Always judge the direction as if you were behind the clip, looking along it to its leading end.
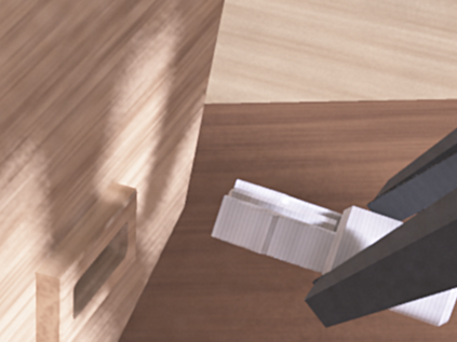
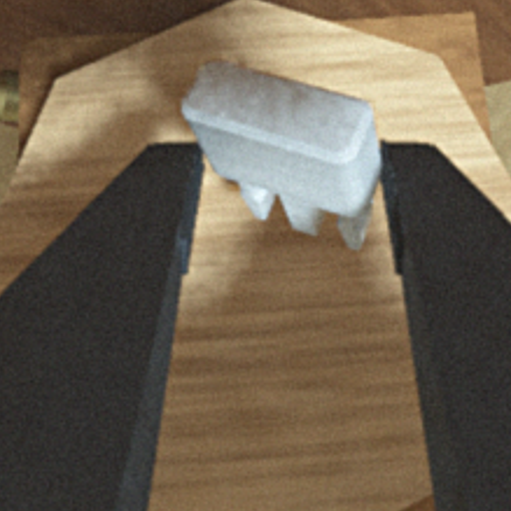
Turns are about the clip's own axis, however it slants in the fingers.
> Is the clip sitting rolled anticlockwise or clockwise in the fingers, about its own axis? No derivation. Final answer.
Clockwise
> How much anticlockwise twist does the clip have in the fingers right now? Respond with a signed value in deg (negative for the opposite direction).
-22
